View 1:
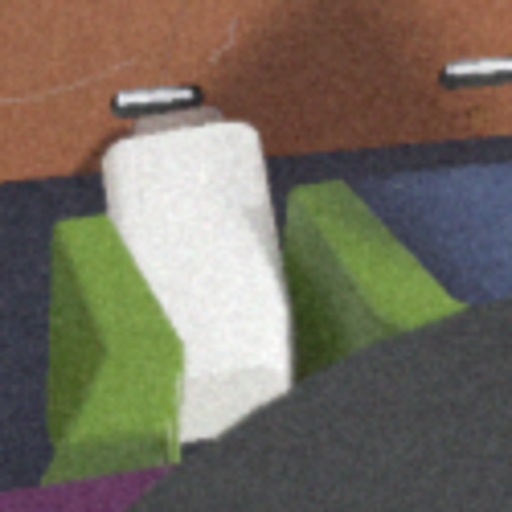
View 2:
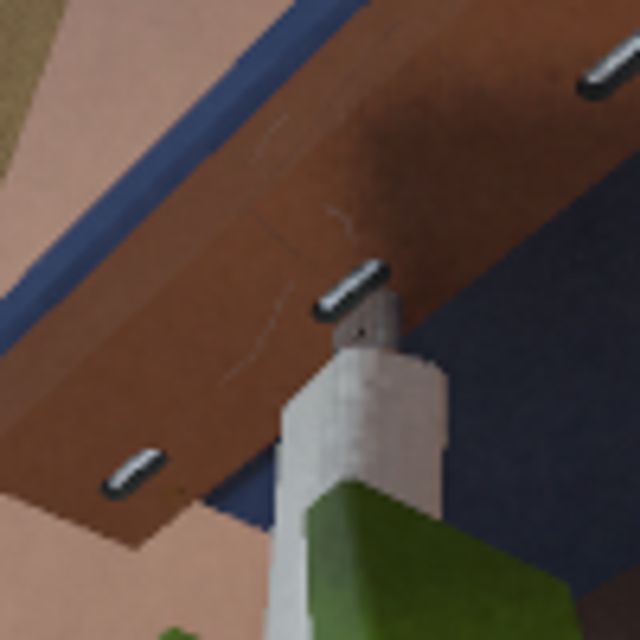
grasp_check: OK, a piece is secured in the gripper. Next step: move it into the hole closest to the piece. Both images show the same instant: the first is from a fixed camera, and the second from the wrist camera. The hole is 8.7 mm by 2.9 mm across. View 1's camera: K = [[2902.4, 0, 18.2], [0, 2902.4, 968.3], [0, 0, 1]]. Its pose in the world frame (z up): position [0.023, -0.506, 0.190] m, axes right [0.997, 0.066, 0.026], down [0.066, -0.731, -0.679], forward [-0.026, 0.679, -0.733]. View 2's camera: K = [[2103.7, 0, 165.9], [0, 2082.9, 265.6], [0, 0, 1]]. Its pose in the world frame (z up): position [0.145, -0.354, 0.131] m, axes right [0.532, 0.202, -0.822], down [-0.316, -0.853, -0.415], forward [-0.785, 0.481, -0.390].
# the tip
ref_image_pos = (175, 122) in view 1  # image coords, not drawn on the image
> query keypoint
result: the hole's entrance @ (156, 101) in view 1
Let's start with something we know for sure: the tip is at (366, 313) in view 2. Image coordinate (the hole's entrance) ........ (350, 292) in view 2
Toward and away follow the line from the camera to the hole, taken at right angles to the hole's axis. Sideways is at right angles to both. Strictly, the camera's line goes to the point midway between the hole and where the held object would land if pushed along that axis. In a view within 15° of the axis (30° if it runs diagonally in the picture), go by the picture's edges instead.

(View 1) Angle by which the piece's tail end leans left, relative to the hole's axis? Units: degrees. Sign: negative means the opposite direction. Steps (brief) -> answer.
Tip at (175, 122)
30 mm back along its center line: (208, 334)
If it were straight, that would be at (264, 317)
The difference has a component of 58.0 px left
At about 12.44 px/mm, that's 58.0 / 12.44 = 4.7 mm
Its tail end leans asin(4.7 / 30) = 9° that way, so its tip points right
So: 9
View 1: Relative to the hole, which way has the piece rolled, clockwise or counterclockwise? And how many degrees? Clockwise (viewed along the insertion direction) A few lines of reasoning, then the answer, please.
Across its tip, its midline runs from (129, 130) to (221, 114)
Matched to the hole, that would run from (129, 122) to (221, 122)
So it's rolled about 11° counterclockwise
So: 11° counterclockwise
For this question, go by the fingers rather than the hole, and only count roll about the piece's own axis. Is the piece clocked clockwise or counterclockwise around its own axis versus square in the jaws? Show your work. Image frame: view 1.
Across its tip, its midline runs from (129, 130) to (221, 114)
Square in the fingers, that would run from (129, 122) to (221, 122)
So it's rolled about 12° counterclockwise
So: Counterclockwise
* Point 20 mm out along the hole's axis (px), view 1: (213, 226)
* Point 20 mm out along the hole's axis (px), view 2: (353, 498)
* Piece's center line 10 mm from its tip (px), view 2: (360, 424)
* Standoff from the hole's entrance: 2.6 mm
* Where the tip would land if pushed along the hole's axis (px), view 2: (366, 288)
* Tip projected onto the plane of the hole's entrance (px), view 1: (168, 107)
